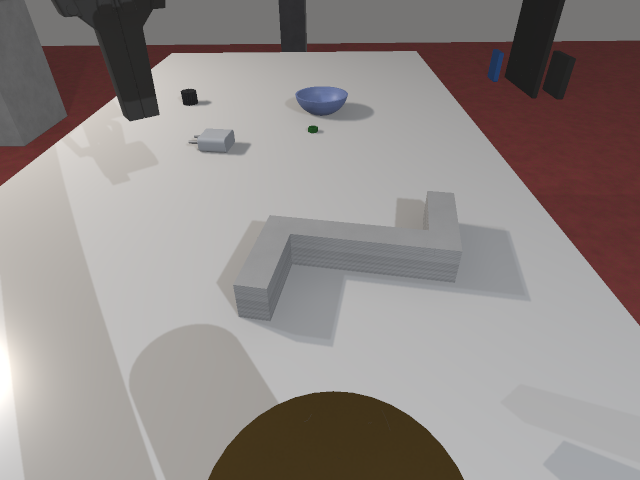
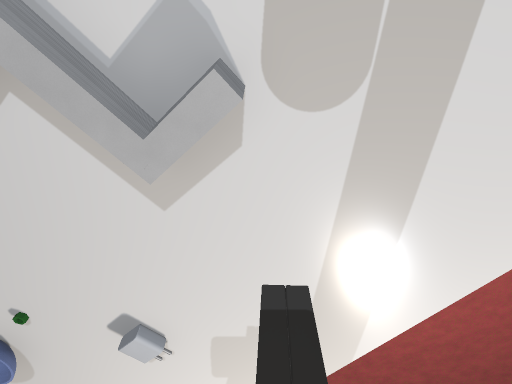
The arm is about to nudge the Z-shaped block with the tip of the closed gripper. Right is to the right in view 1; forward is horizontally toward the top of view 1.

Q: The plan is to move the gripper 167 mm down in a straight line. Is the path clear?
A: No
